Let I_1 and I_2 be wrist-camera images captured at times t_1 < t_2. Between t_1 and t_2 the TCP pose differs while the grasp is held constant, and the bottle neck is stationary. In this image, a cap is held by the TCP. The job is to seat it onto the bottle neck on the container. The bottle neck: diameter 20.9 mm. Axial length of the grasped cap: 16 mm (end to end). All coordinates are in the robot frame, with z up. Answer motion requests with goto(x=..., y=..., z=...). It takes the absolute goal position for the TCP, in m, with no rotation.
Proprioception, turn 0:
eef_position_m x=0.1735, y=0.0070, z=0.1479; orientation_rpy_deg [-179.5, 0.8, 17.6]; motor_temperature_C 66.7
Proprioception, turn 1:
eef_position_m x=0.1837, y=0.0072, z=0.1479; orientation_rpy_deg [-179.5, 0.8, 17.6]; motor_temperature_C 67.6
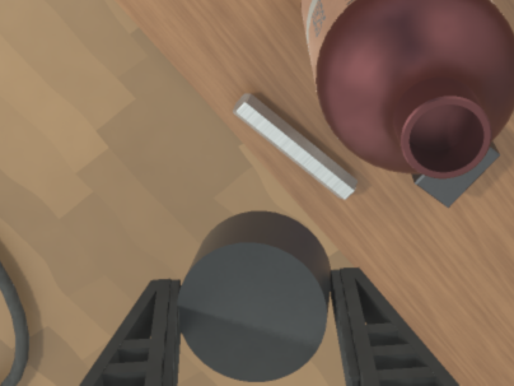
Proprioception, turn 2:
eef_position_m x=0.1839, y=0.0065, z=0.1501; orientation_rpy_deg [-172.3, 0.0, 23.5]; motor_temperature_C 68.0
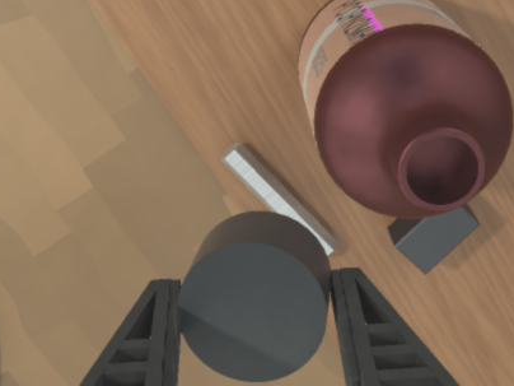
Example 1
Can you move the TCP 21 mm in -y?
goto(x=0.1839, y=-0.0145, z=0.1501)

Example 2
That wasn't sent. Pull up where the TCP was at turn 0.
x=0.1735, y=0.0070, z=0.1479
